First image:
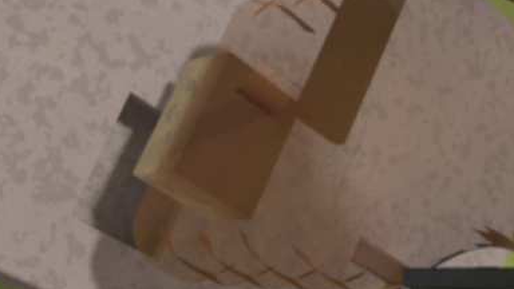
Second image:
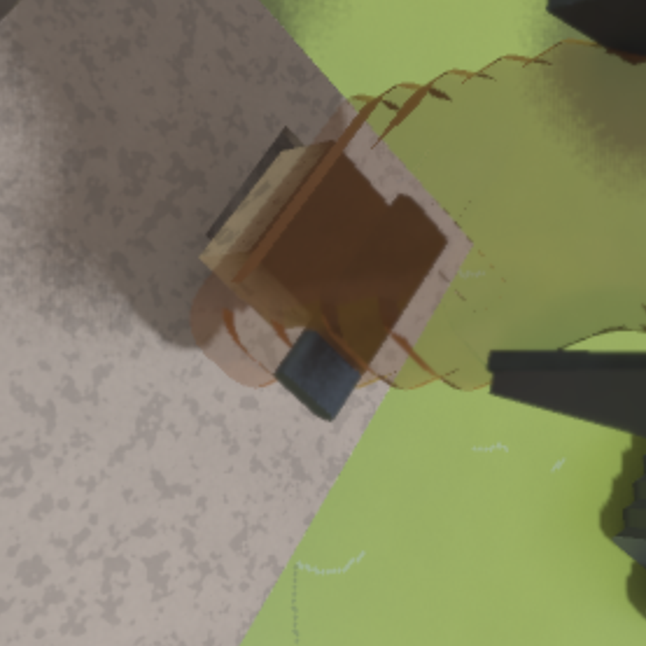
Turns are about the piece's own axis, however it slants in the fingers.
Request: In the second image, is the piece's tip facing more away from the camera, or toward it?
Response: away
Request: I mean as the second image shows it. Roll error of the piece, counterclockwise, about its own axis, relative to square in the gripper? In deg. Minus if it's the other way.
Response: -27
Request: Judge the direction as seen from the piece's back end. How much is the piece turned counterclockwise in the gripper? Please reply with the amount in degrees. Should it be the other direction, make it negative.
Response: -27
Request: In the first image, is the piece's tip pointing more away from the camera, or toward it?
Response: away
